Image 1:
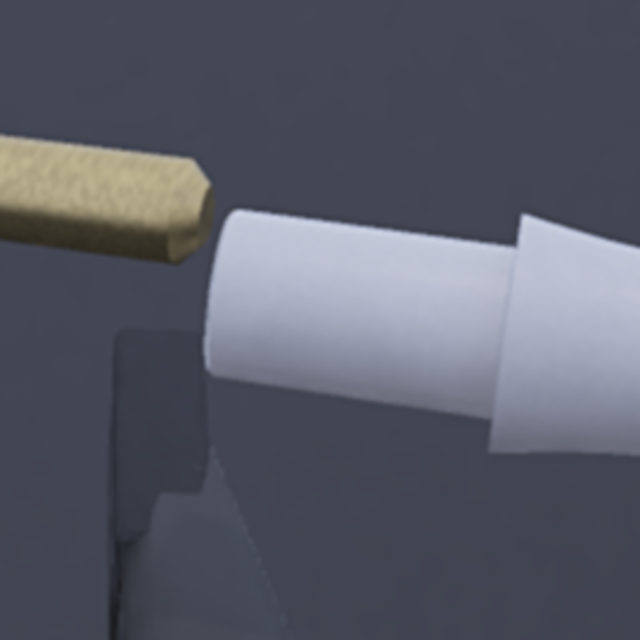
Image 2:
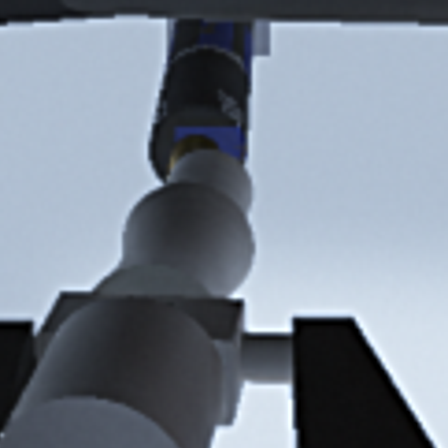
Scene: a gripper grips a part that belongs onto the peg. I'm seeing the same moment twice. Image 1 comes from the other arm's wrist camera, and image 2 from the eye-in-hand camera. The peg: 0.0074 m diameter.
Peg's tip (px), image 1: (206,215)
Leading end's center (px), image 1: (221,292)
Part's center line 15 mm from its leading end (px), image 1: (442,324)
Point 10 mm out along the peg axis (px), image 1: (348,234)
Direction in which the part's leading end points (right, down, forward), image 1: [-0.96, -0.14, 0.22]
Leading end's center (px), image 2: (210,190)
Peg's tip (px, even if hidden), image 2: (189,213)
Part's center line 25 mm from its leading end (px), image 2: (181,264)
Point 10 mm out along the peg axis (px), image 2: (184,245)
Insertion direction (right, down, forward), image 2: [0.02, -0.46, 0.89]
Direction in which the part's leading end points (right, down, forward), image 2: [0.11, -0.41, 0.90]
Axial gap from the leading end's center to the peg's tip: 2 mm
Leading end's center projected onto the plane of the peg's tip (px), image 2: (211,184)
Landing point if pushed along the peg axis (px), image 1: (193,288)
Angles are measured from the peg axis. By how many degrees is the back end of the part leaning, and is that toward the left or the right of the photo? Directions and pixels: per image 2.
5.7°, toward the left.
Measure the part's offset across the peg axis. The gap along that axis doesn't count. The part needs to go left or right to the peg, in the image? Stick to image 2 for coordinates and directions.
Left
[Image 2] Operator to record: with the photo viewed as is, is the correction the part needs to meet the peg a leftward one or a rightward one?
Leftward
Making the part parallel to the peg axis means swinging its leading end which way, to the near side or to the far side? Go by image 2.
Near side
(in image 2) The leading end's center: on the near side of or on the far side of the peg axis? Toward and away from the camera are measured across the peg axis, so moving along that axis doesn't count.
Near side
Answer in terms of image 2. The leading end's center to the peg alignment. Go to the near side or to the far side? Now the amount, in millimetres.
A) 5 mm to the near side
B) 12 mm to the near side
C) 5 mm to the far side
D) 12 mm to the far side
C
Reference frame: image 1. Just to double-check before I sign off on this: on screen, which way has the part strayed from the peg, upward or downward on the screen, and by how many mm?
Downward, 5 mm
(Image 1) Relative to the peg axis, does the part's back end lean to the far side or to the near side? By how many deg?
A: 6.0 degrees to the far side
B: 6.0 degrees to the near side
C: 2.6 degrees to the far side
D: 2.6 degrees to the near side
A
